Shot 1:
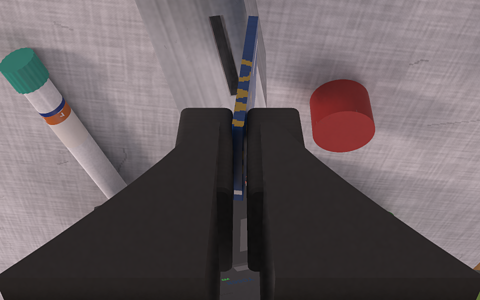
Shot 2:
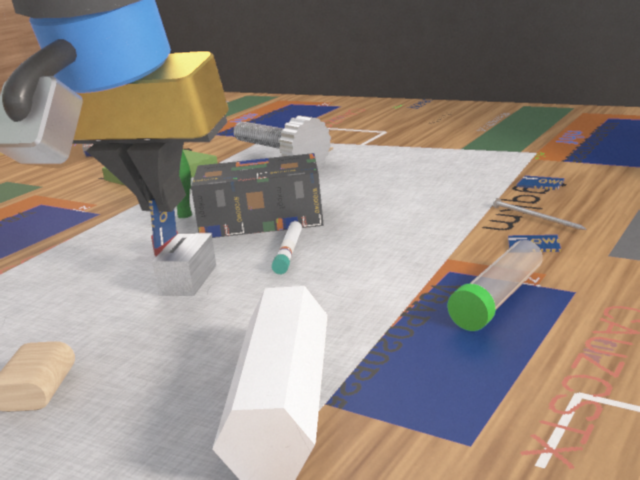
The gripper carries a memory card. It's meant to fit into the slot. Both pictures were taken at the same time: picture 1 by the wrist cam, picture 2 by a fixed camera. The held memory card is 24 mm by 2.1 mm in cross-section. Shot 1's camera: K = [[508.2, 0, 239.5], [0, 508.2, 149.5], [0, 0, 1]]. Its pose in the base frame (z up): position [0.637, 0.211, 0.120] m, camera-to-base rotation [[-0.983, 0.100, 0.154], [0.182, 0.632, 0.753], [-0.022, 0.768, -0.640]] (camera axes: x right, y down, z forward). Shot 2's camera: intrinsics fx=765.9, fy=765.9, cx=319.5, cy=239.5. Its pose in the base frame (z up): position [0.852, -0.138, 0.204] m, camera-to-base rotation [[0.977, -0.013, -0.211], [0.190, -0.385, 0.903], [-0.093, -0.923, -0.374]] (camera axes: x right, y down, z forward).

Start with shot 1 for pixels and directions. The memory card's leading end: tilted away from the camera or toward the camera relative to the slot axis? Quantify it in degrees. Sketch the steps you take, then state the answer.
If it were straight, the memory card would be seen about 40° from end-on
It's seen about 41° from end-on
Its tail end leans 41 - 40 = 1° away from the camera, so its leading end points toward the camera
=> toward, 1°

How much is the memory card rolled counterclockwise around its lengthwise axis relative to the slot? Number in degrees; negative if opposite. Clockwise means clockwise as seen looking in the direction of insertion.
-11

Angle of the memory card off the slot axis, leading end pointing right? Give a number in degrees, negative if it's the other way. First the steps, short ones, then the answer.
Leading end at (252, 58)
30 mm back along its center line: (238, 158)
If it were straight, that would be at (251, 158)
The difference has a component of 12.4 px left
At about 5.09 px/mm, that's 12.4 / 5.09 = 2.4 mm
Its tail end leans asin(2.4 / 30) = 5° that way, so its leading end points right
=> 5

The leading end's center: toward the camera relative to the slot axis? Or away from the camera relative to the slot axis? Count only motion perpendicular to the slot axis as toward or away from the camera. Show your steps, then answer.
Shot 1: leading end at (252, 58), slot at (226, 59)
Shot 2: leading end at (165, 241), slot at (177, 245)
Let g be the gap along the axis, d the offset away from shot 1's camera, and s the offset to the right in shot 1
s ≈ 6.1 mm
In shot 1 it looks -0.6 mm out along the axis: 0.65 g + 0.76 d - 0.03 s = -0.6
In shot 2 it looks 3.6 mm out along the axis: 0.93 g + 0.29 d + 0.21 s = 3.6
Solving: g = 3.6 mm, d = -3.7 mm
=> toward
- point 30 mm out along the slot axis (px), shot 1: (221, 154)
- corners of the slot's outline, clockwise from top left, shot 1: (209, 17), (222, 15), (242, 94), (230, 96)
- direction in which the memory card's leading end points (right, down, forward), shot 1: [0.10, -0.77, 0.63]
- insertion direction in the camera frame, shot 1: [0.02, -0.77, 0.64]
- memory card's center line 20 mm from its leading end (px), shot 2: (162, 212)
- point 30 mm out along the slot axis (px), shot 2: (169, 201)
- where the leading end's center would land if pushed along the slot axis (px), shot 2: (166, 246)
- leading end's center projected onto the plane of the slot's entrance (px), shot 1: (252, 48)
